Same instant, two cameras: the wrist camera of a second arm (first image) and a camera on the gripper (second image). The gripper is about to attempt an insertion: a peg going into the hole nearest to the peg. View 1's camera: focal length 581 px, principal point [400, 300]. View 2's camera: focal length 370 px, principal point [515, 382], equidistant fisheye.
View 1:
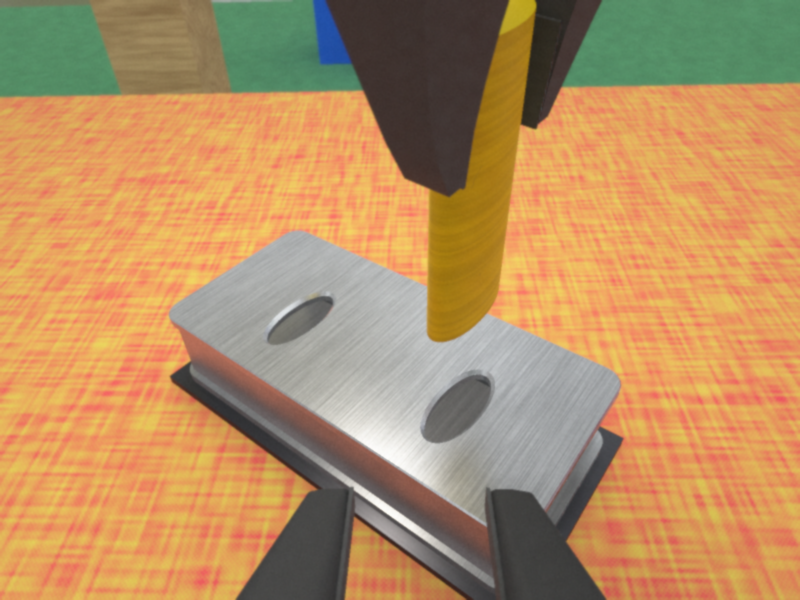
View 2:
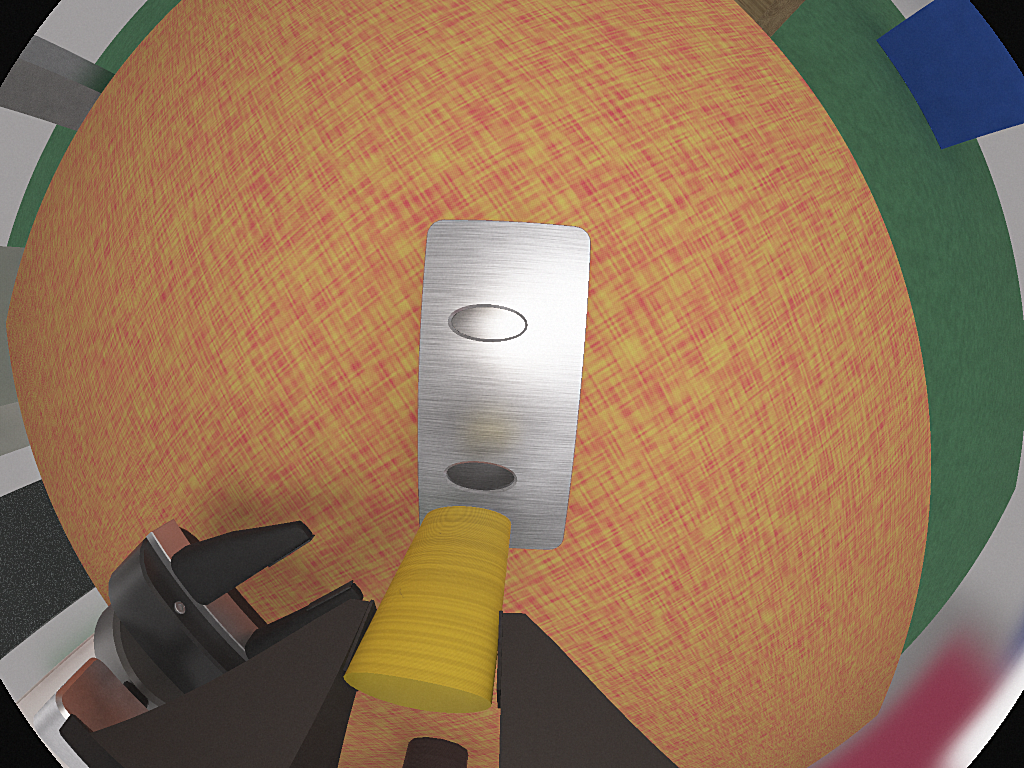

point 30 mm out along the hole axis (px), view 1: [463, 317]
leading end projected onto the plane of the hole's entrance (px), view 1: [458, 404]
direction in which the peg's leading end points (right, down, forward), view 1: [0.02, 0.73, 0.68]
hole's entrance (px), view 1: [458, 404]
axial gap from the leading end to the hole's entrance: 33.8 mm
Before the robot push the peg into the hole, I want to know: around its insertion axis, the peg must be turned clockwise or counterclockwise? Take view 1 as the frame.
Clockwise
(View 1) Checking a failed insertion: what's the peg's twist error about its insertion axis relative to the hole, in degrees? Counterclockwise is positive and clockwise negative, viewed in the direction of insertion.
3°
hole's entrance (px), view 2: [479, 477]
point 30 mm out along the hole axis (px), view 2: [469, 516]
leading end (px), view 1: [464, 305]
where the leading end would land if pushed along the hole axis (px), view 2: [479, 477]
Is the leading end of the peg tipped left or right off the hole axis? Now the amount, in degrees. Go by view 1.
left, 1°
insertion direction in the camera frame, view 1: [0.03, 0.76, 0.65]
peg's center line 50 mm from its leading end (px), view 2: [425, 657]
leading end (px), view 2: [467, 522]
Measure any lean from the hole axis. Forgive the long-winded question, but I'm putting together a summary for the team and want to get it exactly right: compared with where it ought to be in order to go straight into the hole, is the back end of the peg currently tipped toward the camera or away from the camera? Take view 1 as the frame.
Toward
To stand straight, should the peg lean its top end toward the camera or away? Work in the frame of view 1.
away
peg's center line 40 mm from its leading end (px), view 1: [477, 135]
